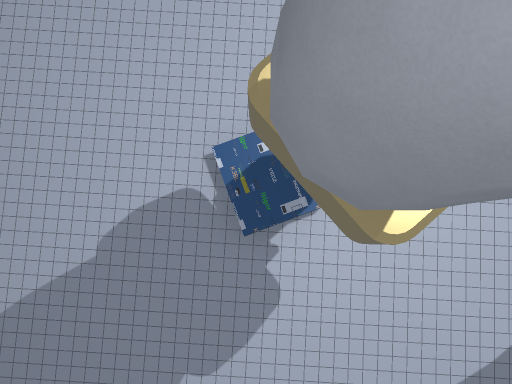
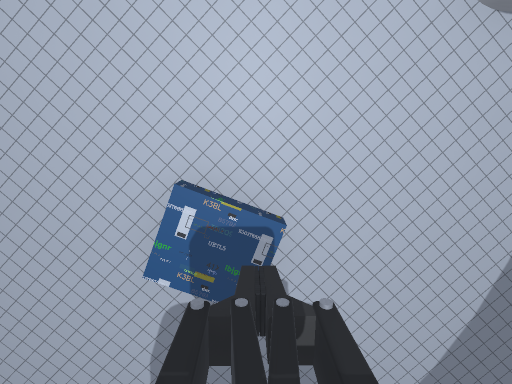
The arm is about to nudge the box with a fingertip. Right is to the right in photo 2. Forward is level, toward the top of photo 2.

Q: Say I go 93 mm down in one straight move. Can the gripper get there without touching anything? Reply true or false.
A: false
